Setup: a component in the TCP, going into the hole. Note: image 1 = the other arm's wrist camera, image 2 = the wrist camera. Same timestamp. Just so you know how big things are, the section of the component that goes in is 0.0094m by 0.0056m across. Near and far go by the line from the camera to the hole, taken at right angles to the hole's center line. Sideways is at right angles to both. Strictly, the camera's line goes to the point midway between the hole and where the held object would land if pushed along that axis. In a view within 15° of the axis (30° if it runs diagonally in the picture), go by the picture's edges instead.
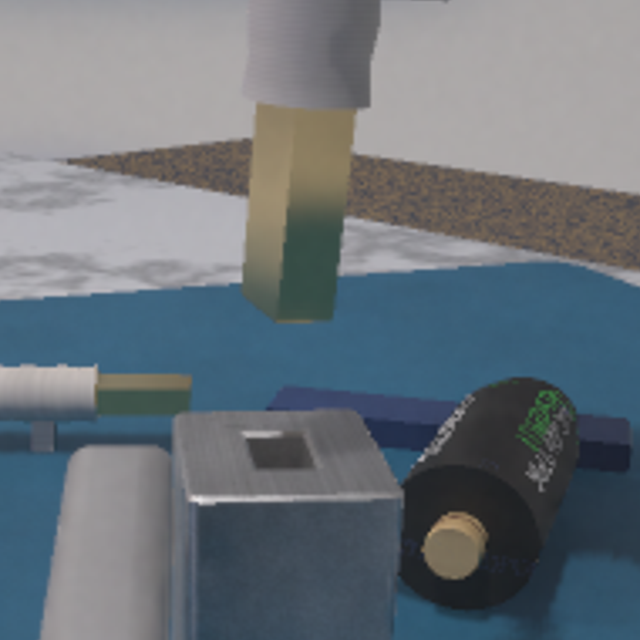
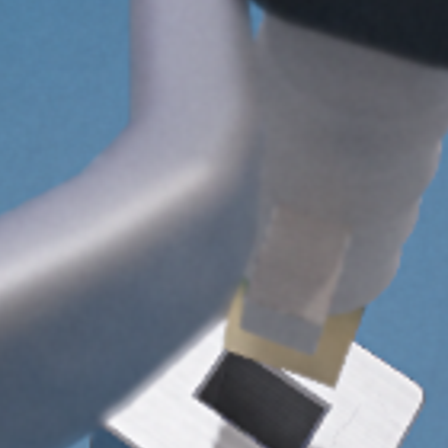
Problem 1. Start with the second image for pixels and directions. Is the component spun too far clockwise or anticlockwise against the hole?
anticlockwise
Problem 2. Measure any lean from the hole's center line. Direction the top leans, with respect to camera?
Toward the camera.
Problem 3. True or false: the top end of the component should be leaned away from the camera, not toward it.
True
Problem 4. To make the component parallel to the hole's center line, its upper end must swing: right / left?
right
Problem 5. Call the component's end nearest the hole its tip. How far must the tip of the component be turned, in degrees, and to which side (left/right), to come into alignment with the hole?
2.4 degrees, left
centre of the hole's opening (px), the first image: (280,449)
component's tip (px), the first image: (285,308)
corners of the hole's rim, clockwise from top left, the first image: (245,432), (303,431), (318,467), (256,468)
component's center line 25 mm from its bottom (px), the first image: (312,27)
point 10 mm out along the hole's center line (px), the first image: (284,352)
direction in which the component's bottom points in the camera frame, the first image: [-0.06, 0.90, 0.42]
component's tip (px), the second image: (287,337)
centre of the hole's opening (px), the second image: (261,401)
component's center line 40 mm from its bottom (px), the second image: (357,69)
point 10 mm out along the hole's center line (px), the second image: (278,357)
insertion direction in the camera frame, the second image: [-0.06, 0.64, 0.77]
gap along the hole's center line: 14 mm
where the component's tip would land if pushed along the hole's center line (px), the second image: (263,401)
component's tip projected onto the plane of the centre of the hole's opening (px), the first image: (280,448)
